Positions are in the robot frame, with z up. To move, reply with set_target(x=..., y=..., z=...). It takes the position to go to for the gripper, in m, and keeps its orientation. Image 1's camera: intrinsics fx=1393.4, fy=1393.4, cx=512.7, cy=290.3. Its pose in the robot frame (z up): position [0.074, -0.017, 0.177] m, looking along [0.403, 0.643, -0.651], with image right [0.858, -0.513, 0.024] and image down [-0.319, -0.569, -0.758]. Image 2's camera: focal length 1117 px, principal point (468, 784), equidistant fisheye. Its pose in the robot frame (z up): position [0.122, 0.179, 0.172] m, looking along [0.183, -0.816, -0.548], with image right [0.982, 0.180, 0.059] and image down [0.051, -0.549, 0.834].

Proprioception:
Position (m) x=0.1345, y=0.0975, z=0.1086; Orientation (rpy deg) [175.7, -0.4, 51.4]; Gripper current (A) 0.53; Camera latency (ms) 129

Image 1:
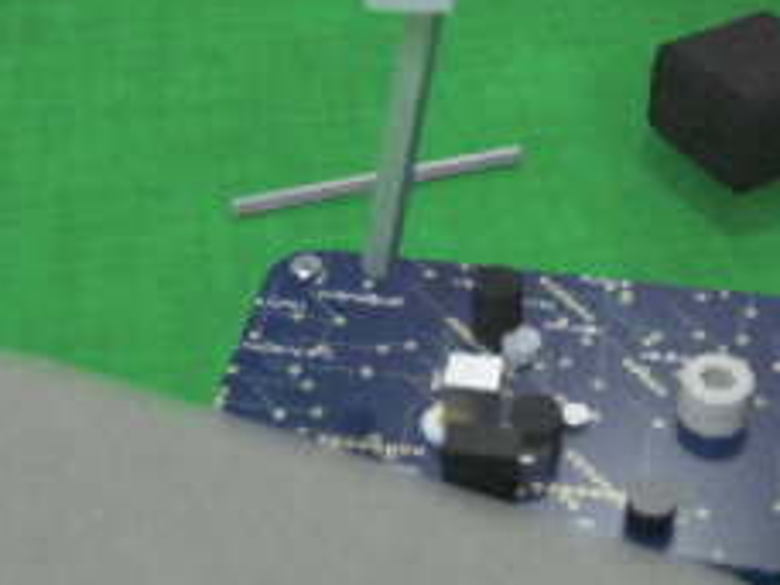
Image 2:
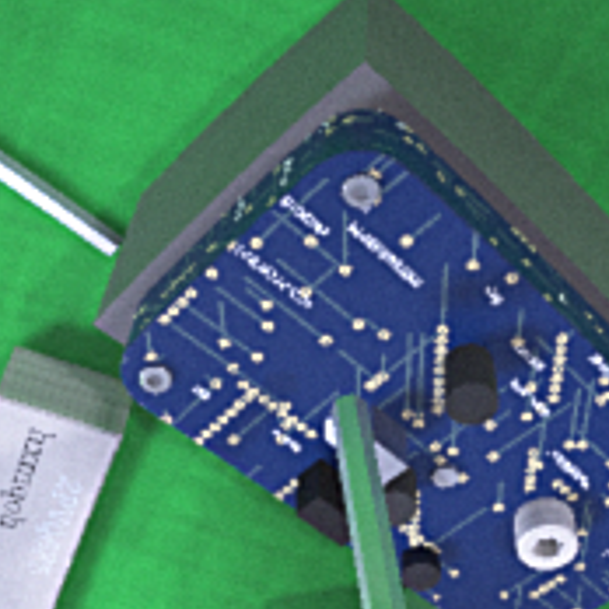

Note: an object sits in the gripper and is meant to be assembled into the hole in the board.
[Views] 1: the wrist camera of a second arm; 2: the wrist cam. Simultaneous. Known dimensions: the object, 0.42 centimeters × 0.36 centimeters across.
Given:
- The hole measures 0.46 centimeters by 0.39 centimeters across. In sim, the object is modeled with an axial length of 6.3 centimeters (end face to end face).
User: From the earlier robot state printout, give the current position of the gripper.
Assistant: x=0.1345, y=0.0975, z=0.1086
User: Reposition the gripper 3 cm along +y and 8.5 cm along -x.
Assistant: set_target(x=0.0495, y=0.1275, z=0.1086)
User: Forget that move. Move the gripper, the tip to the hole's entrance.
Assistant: set_target(x=0.1656, y=0.0690, z=0.0997)
